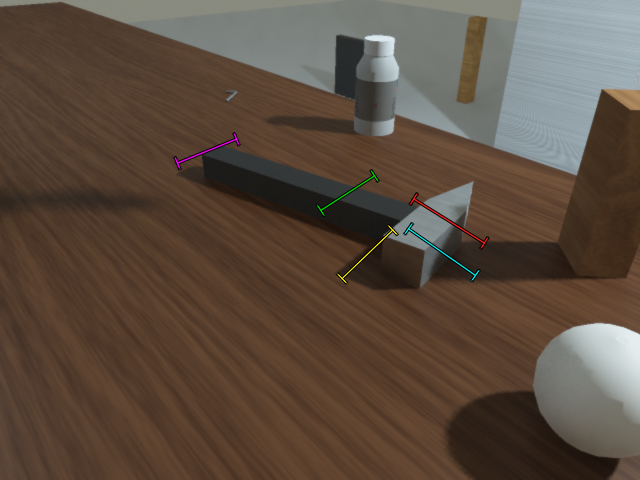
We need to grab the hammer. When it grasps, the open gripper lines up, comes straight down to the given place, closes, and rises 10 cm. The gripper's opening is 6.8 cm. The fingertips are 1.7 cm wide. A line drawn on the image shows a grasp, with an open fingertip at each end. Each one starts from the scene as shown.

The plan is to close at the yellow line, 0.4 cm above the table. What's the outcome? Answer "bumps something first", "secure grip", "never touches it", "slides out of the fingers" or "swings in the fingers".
bumps something first

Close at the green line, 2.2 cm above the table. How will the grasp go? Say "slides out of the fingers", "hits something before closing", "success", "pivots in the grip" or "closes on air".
closes on air

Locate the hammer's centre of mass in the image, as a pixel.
(416, 228)

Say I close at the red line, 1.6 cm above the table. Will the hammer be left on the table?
No.
